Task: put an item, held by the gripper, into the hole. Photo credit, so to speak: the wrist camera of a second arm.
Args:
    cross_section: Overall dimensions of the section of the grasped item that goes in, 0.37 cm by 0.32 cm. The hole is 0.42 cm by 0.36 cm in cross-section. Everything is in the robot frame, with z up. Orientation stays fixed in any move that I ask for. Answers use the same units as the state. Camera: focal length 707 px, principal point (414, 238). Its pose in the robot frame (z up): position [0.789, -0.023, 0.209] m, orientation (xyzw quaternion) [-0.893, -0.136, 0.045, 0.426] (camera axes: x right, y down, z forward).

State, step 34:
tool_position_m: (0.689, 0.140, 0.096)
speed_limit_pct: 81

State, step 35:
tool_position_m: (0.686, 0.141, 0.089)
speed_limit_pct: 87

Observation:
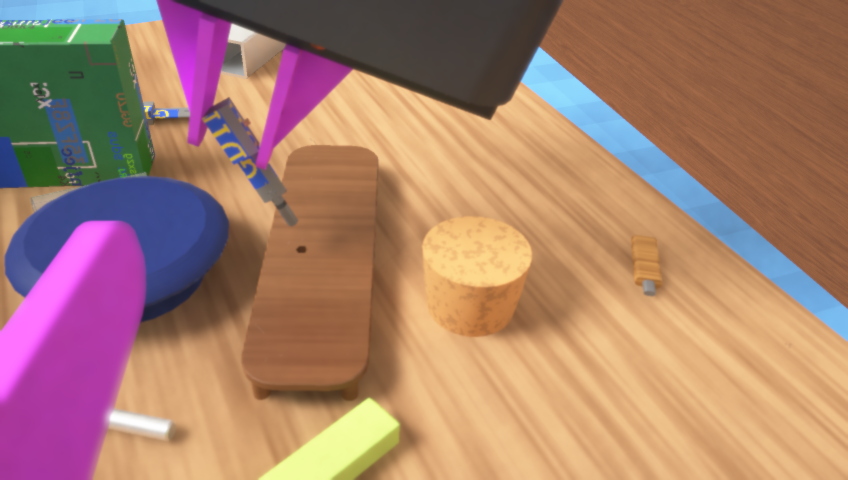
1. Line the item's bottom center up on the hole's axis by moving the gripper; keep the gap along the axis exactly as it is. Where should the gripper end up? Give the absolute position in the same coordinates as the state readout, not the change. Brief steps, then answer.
Now at (0.686, 0.141, 0.089)
Move by (0.001, 0.002, 0.000)
x: 0.686 + 0.001 = 0.687
y: 0.141 + 0.002 = 0.143
z: 0.089 + 0.000 = 0.089
So: (0.687, 0.143, 0.089)
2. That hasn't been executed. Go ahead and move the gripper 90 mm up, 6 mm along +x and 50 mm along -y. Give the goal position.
(0.692, 0.091, 0.179)
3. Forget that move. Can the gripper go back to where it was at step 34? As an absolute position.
(0.689, 0.140, 0.096)
